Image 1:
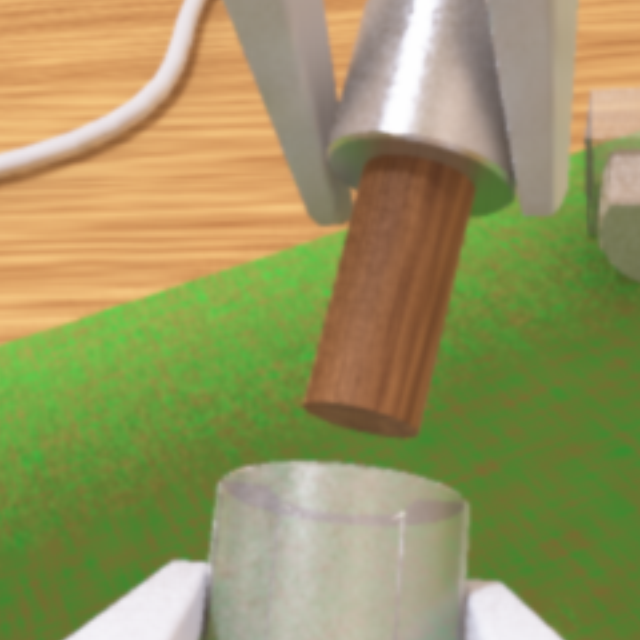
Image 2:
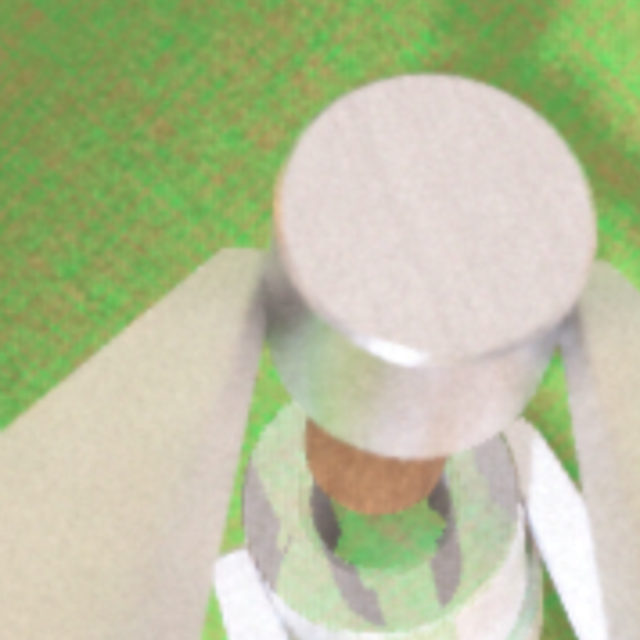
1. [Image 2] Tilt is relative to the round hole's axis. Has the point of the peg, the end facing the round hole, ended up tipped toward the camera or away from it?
Away from it
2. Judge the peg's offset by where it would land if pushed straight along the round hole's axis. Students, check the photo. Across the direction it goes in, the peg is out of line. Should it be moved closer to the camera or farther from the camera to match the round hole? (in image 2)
Closer
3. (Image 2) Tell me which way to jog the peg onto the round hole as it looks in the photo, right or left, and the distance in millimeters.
Left, 1 millimeter
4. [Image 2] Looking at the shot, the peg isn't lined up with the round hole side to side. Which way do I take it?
Left
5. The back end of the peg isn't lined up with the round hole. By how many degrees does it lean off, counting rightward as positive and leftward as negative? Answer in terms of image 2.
+9.5°
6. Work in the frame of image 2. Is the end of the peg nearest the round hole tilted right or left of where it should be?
left
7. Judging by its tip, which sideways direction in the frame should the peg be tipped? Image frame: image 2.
Right
